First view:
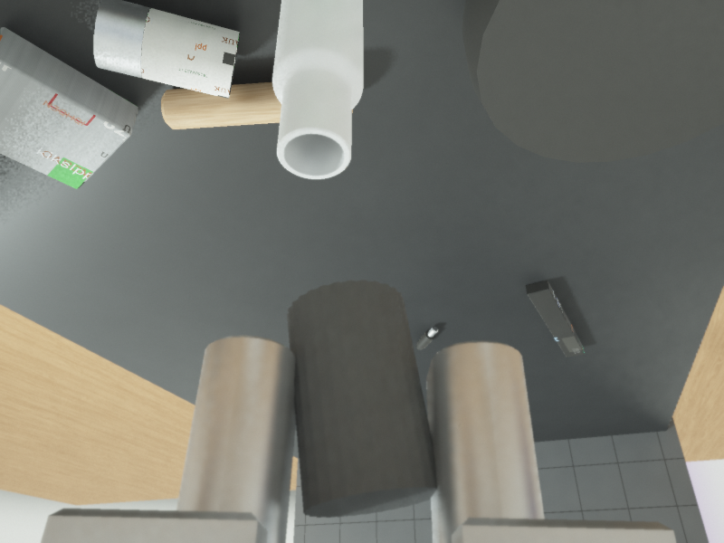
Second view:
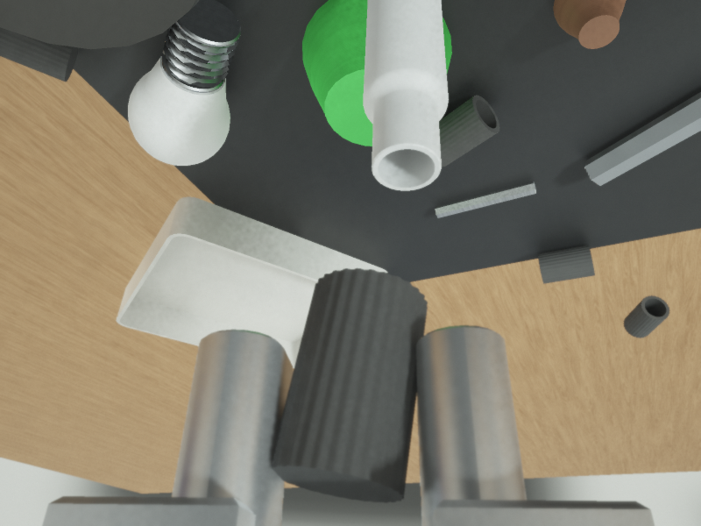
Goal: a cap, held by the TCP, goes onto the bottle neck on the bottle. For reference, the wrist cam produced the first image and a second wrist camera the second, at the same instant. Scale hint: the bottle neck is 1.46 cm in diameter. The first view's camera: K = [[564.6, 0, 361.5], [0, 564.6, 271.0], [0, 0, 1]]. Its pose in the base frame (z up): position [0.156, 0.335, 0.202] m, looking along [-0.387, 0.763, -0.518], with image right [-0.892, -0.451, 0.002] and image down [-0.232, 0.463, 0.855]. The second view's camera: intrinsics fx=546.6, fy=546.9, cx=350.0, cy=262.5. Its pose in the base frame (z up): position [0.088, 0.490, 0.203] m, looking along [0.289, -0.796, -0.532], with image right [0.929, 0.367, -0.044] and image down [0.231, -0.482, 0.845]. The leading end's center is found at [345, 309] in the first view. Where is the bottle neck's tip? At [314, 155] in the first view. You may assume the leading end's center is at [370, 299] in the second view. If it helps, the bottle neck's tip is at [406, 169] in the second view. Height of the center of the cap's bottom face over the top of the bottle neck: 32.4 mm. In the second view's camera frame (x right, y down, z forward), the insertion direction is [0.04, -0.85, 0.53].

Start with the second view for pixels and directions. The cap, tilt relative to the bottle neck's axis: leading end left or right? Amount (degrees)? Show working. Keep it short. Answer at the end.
Leading end at [370, 299]
30 mm back along its center line: [336, 477]
If it were straight, that would be at [365, 480]
The difference has a component of 28.4 px left
At about 6.83 px/mm, that's 28.4 / 6.83 = 4.2 mm
Its back end leans asin(4.2 / 30) = 8° that way, so its leading end points right
=> right, 8°
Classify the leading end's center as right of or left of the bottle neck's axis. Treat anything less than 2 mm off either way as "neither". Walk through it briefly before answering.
Leading end at [370, 299], bottle neck at [406, 169]
Gap along the axis ≈ 32.4 mm
Pushed straight on, it lands at [374, 160]
Its miss has a component of 32.0 px left
Scale that way ≈ 4.82 px/mm
Offset = 32.0 / 4.82 = 6.6 mm
=> left
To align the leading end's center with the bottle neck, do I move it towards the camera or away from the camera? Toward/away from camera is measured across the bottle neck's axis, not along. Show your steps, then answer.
The second view: leading end at [370, 299], bottle neck at [406, 169]
The first view: leading end at [345, 309], bottle neck at [314, 155]
Let g be the gap along the axis, d the offset away from the second view's camera, and s the offset to the right in the second view
s ≈ -6.6 mm
In the second view it looks 22.2 mm out along the axis: 0.74 g + 0.67 d + 0.03 s = 22.2
In the first view it looks 25.3 mm out along the axis: 0.74 g - 0.68 d + 0.05 s = 25.3
Solving: g = 32.4 mm, d = -2.4 mm
=> away
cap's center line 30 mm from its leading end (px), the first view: [372, 494]
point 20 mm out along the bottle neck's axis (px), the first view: [309, 240]
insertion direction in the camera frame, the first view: [0.00, -0.86, 0.52]
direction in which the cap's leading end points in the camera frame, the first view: [-0.14, -0.85, 0.51]
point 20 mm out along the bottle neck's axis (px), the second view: [407, 248]
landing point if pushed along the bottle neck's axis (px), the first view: [347, 165]
